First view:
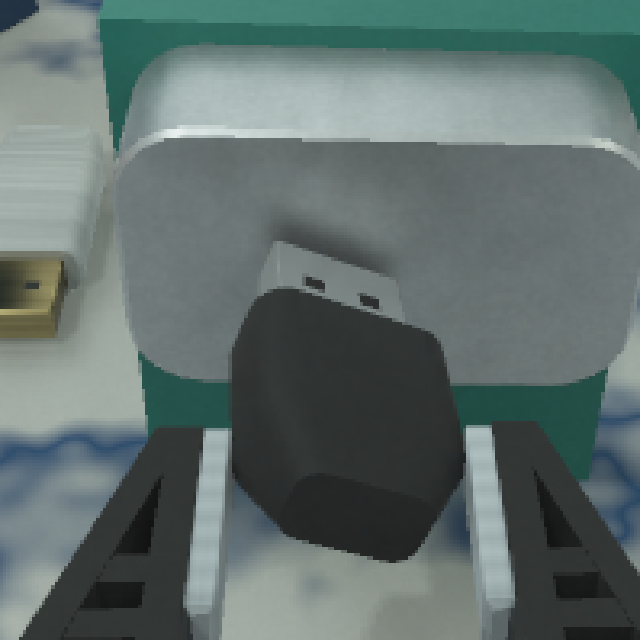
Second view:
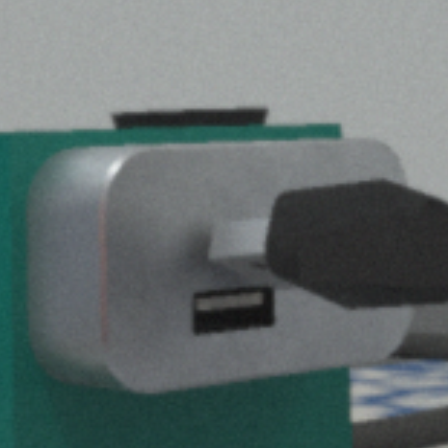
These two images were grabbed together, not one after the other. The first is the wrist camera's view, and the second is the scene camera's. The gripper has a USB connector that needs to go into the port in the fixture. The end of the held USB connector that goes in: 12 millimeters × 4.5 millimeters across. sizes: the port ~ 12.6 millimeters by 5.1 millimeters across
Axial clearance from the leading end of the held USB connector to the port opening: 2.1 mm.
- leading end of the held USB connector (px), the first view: (328, 278)
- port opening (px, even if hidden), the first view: (324, 318)
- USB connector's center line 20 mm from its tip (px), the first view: (344, 410)
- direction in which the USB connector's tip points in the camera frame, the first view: [-0.13, -0.61, 0.78]
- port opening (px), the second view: (234, 309)
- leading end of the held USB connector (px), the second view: (246, 257)
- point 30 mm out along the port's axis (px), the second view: (407, 321)
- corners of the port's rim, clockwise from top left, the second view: (191, 292), (274, 284), (275, 326), (192, 336)
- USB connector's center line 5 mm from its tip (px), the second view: (275, 254)
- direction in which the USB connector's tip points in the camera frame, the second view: [-0.72, 0.19, 0.67]
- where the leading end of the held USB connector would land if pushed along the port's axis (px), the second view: (235, 257)
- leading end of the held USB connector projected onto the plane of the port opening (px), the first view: (328, 265)
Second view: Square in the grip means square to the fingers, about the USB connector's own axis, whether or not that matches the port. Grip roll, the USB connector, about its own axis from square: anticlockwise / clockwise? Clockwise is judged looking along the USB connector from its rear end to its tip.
clockwise
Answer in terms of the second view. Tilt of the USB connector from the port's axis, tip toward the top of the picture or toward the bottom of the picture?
down
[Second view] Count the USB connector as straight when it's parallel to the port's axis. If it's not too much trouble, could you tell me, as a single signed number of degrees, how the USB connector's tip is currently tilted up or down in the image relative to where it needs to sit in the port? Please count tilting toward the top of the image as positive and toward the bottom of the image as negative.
-5°
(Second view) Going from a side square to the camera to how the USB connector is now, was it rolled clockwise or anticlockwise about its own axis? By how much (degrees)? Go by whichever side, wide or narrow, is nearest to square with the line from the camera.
23 deg clockwise
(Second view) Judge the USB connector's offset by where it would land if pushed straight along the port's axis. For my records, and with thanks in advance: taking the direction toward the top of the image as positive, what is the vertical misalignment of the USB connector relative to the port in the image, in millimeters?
+6 mm
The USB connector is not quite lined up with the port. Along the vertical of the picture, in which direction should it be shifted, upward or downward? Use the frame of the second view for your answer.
Downward
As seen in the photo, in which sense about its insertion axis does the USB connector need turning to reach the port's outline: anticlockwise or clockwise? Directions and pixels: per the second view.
anticlockwise
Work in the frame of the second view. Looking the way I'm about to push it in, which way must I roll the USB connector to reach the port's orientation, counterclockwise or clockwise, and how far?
Counterclockwise, 22°.
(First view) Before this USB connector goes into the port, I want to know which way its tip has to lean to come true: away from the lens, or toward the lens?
Toward the lens
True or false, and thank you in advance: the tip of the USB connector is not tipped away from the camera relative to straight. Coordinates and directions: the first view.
False
